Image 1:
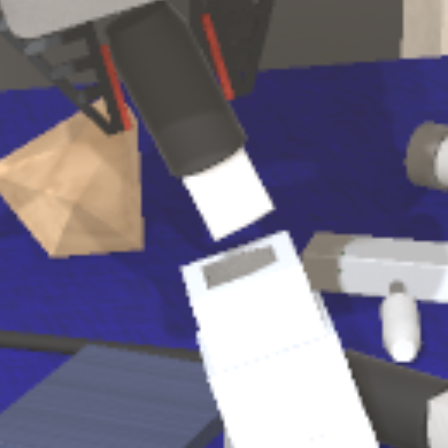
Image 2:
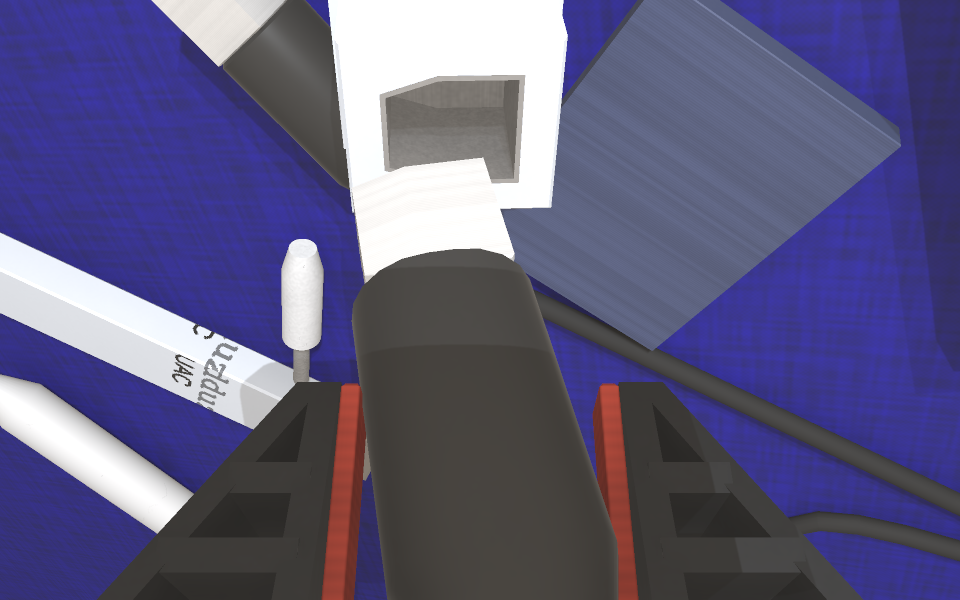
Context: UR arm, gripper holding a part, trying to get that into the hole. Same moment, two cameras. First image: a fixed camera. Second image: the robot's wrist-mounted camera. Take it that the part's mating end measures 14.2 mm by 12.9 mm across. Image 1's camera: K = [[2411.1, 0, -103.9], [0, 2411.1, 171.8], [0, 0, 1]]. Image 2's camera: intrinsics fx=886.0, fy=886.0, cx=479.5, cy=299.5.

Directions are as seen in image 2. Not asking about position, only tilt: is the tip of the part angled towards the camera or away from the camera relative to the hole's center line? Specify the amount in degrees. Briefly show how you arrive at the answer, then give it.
If it were straight, the part would be seen about 39° from end-on
It's seen about 40° from end-on
Its rear end leans 40 - 39 = 1° away from the camera, so its tip points towards the camera
Answer: towards, 1°
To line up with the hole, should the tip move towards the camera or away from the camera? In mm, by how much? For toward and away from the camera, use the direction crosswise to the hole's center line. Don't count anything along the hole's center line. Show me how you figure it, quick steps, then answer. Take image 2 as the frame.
Image 2: tip at [419, 210], hole at [452, 132]
Image 1: tip at [241, 217], hole at [239, 265]
Let g be the gap along the axis, d the offset away from image 2's camera, and s the offset to the right in image 2
s ≈ -4.1 mm
In image 2 it looks 8.3 mm out along the axis: 0.56 g + 0.83 d + 0.03 s = 8.3
In image 1 it looks 9.6 mm out along the axis: 0.94 g + 0.35 d - 0.01 s = 9.6
Solving: g = 8.5 mm, d = 4.4 mm
Answer: towards, 4.4 mm
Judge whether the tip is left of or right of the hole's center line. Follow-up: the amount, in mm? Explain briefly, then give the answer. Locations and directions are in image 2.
Tip at [419, 210], hole at [452, 132]
Gap along the axis ≈ 8.6 mm
Pushed straight in, it lands at [418, 164]
Its miss has a component of 34.9 px left
Scale that way ≈ 8.61 px/mm
Offset = 34.9 / 8.61 = 4.1 mm
Answer: left, 4.1 mm
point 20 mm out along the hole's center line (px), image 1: [209, 183]
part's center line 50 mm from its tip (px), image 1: [137, 19]
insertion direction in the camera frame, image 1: [0.36, 0.89, 0.27]
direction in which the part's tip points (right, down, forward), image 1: [0.48, 0.85, 0.23]
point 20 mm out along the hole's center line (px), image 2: [460, 247]
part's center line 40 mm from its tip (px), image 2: [491, 527]
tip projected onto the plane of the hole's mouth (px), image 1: [254, 252]
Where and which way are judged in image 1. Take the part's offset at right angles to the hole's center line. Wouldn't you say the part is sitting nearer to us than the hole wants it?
No
